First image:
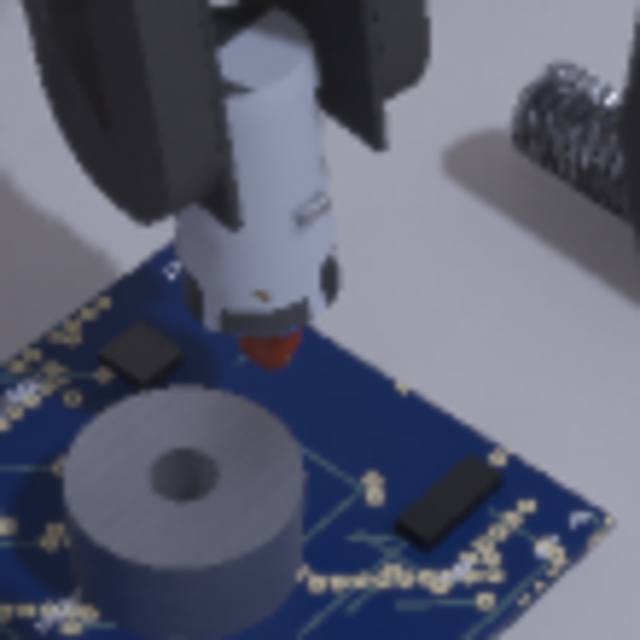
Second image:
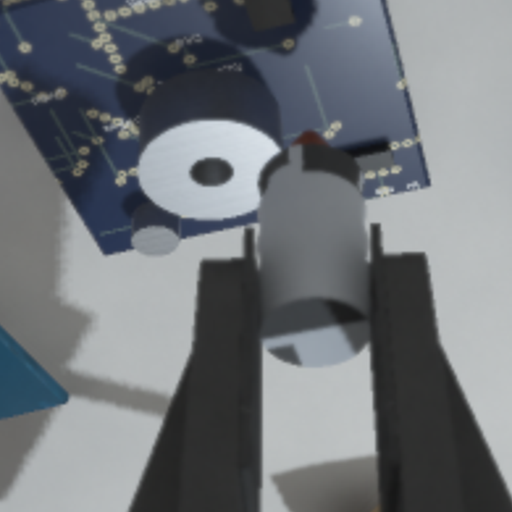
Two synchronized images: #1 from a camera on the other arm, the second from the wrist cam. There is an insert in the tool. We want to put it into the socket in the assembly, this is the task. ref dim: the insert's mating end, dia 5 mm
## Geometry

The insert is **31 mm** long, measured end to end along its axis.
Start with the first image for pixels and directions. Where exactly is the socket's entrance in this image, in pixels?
(183, 474)
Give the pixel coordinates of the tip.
(272, 359)
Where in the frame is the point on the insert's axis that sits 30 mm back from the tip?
(230, 61)
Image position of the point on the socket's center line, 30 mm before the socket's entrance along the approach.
(171, 187)
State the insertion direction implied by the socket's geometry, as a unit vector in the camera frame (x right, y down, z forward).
[0.04, 0.76, 0.65]
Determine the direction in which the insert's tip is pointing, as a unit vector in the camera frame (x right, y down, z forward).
[0.14, 0.79, 0.60]
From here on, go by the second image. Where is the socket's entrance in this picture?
(211, 172)
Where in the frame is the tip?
(309, 138)
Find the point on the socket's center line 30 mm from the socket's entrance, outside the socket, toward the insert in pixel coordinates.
(217, 373)
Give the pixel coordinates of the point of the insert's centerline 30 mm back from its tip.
(315, 326)
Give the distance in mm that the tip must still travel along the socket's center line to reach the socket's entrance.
1 mm
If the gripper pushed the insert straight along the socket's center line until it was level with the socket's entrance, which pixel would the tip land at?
(309, 134)
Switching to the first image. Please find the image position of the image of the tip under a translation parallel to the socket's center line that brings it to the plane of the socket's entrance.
(272, 364)
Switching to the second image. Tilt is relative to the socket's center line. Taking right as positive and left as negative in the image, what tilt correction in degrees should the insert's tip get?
-3°
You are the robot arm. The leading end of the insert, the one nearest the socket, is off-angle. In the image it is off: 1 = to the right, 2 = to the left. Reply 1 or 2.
1
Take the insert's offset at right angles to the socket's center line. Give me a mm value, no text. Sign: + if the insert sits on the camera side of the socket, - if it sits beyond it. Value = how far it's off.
6
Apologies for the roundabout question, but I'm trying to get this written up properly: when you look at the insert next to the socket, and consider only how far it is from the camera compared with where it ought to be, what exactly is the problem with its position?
It's too close to the camera
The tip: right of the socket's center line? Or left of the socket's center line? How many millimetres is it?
right, 12 mm
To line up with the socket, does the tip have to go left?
yes
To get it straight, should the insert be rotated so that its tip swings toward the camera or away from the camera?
Toward the camera
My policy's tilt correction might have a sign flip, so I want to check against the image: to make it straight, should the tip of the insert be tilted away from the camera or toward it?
The tip should be tilted toward the camera.
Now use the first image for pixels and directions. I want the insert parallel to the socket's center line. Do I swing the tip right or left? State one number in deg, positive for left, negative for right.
6
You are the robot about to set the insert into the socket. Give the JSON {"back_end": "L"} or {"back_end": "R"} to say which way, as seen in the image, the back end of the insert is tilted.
{"back_end": "L"}
